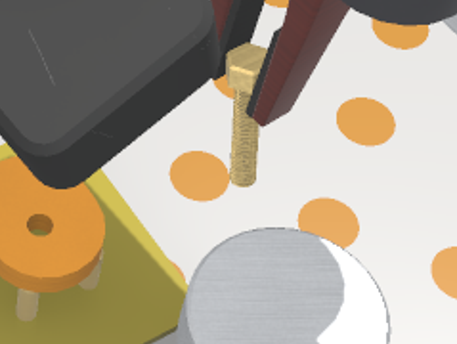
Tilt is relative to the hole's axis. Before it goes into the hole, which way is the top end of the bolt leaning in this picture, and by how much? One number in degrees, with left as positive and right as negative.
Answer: 8.4°
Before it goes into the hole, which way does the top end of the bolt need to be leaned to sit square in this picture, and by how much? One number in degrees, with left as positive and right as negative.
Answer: -8.4°
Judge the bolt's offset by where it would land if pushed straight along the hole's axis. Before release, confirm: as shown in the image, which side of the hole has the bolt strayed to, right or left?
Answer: Right
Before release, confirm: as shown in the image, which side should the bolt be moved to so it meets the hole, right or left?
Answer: Left
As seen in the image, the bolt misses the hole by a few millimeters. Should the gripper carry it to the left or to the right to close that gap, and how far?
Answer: To the left, 42.8 mm
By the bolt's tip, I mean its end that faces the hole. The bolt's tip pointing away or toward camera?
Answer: toward
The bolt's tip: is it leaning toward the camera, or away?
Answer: toward
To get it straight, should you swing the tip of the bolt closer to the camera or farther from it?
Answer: farther
